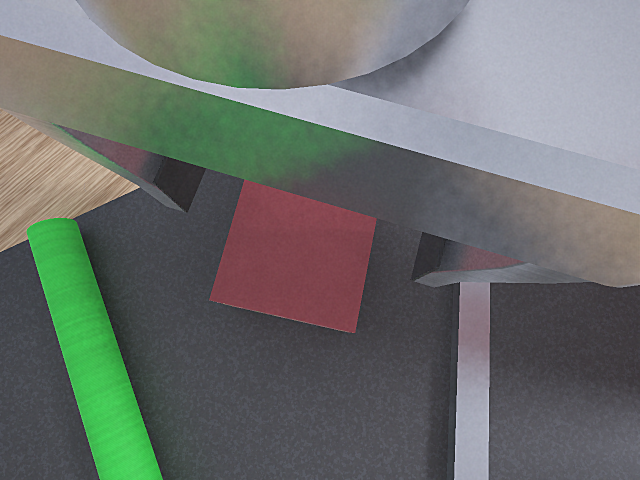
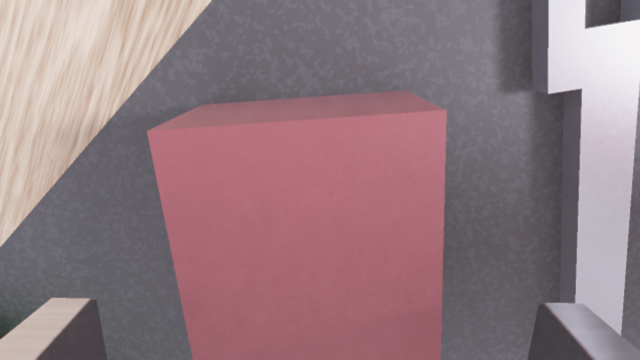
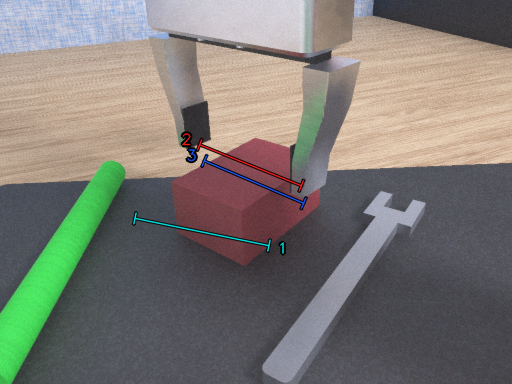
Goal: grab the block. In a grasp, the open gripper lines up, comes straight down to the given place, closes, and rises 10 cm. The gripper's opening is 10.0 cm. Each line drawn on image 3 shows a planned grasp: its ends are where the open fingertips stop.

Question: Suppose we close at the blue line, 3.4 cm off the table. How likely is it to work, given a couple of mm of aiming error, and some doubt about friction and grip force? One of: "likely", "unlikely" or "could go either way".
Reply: likely
